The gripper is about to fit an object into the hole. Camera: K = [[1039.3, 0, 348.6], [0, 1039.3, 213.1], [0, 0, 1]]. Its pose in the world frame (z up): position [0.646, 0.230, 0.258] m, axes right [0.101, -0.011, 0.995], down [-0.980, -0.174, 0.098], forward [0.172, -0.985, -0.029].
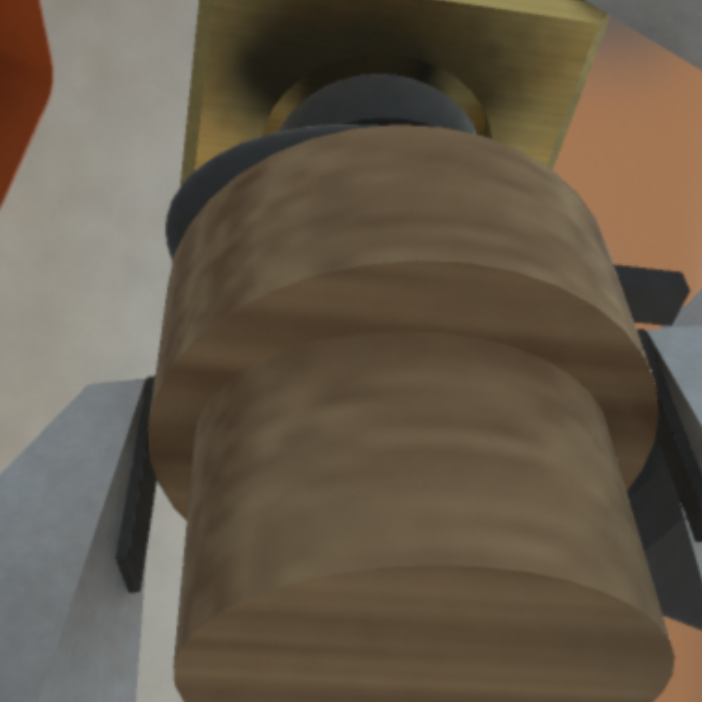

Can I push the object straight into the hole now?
Yes. It's lined up and straight, so slide it straight in.
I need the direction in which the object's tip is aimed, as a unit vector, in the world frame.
[0.75, -0.65, -0.12]
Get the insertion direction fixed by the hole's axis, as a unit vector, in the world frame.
[0.74, -0.66, -0.12]
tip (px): (374, 159)
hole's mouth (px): (376, 156)
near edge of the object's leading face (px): (366, 75)
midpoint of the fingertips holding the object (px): (395, 368)
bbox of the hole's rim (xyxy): [259, 54, 491, 244]
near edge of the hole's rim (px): (366, 55)
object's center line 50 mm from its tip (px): (412, 530)
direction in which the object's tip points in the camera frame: [-0.04, -0.63, 0.77]
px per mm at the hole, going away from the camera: 6.9
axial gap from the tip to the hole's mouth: 1.4 mm
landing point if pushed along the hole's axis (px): (374, 152)
